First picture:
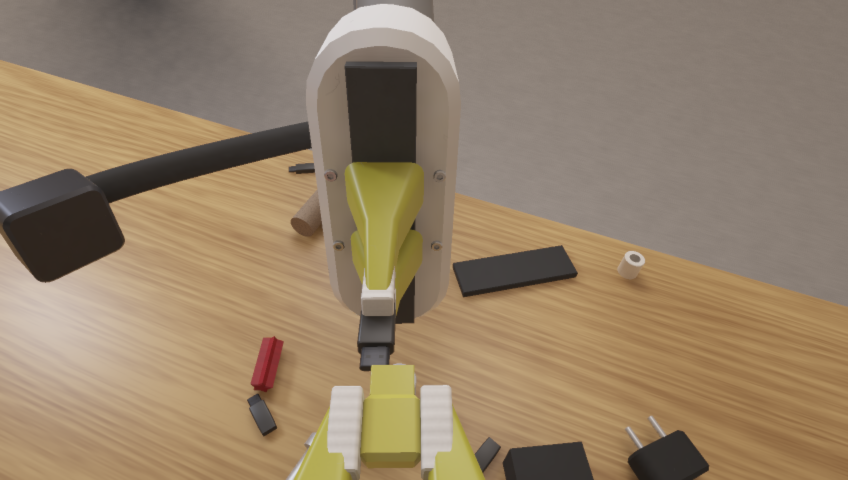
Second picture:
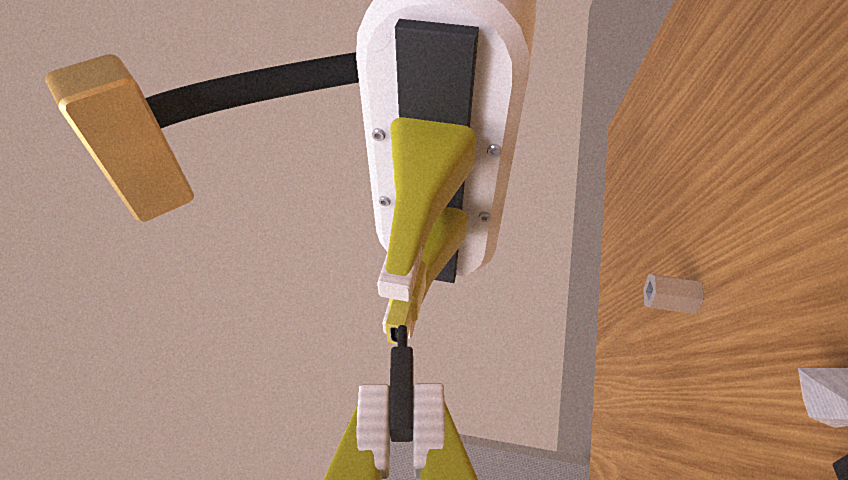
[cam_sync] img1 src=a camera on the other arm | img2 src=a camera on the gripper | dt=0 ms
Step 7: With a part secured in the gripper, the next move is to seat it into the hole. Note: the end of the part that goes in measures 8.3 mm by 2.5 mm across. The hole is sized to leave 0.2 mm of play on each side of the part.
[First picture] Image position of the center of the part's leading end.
(374, 368)
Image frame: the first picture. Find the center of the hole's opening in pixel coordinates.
(393, 369)
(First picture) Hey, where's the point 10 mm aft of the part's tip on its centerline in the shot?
(376, 340)
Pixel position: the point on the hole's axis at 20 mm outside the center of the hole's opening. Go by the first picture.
(394, 306)
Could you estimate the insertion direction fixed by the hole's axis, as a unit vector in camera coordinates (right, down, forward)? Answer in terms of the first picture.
[0.02, 0.77, -0.64]
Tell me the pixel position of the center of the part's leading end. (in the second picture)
(402, 331)
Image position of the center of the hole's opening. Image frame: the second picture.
(395, 334)
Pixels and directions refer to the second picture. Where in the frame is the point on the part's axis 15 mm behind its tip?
(402, 383)
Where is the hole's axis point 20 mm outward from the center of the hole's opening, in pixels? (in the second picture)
(377, 401)
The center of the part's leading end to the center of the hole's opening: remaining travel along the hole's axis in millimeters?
1.4 mm
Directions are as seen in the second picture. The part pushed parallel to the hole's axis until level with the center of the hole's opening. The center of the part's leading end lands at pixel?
(403, 327)
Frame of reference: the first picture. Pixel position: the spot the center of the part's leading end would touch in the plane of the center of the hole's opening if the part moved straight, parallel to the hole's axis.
(373, 373)
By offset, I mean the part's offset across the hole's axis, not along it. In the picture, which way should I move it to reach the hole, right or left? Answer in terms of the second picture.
left
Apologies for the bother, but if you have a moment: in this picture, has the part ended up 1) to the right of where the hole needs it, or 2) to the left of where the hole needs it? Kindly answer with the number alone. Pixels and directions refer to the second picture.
1
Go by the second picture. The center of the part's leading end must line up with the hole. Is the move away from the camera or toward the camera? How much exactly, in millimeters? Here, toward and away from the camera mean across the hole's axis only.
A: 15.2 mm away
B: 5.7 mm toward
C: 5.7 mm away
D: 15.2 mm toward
C
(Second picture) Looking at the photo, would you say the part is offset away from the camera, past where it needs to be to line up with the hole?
No
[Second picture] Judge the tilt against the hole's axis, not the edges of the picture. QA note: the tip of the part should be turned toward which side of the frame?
Right
